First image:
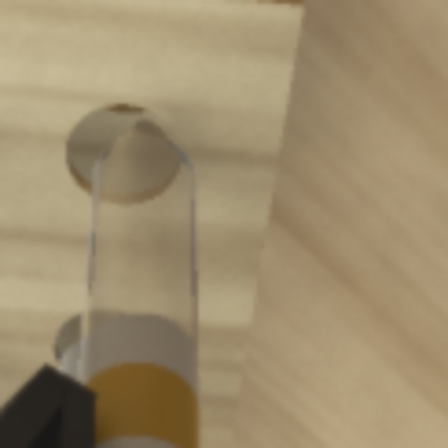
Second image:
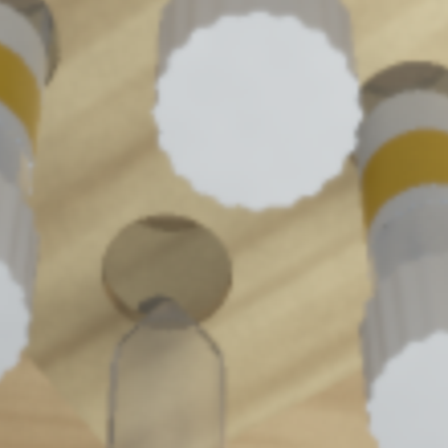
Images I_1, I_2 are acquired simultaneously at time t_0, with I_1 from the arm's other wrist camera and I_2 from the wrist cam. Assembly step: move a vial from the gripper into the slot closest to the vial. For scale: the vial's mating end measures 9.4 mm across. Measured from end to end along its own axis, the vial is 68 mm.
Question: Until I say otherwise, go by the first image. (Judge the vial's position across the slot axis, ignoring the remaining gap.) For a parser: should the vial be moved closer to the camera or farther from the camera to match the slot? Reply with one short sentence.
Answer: It should be moved farther from the camera.
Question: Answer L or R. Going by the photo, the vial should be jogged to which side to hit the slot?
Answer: L
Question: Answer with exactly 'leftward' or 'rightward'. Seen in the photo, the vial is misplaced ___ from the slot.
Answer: rightward
